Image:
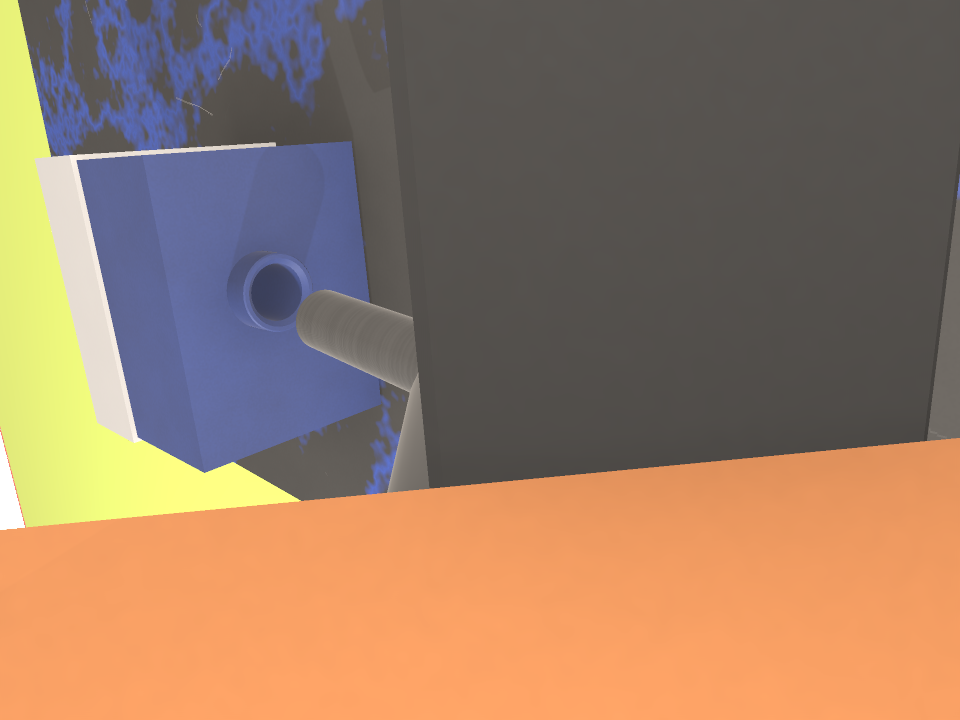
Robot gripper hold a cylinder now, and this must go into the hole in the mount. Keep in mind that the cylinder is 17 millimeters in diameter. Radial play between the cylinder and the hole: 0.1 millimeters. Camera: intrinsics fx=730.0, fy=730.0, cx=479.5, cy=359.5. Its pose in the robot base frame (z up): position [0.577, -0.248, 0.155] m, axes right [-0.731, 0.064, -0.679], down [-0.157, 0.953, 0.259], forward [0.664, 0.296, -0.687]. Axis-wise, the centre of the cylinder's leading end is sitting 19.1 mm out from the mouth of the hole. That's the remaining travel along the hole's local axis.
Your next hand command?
Tilt the cylinder's rear end 5° toward the top of the picture and 4° to the far side, pivoting on its tip. Shift the cylinder 5.3 mm toward the top of the picture and 2.4 mm to the near side. Then slide it straight in.

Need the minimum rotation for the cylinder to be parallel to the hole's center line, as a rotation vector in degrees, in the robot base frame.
[0, -6, 4]

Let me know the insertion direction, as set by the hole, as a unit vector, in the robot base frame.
[1.00, 0.00, 0.00]

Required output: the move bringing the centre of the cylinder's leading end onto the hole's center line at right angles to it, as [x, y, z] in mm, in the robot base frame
[0.0, -5.8, 0.4]
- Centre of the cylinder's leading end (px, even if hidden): (321, 318)
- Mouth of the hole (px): (280, 292)
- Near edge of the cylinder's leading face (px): (298, 314)
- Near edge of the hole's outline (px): (254, 287)
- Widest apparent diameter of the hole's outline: 58 px
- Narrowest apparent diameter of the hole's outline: 50 px
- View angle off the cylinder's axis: 32°
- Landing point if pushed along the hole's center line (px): (284, 311)
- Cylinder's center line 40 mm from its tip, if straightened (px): (417, 337)
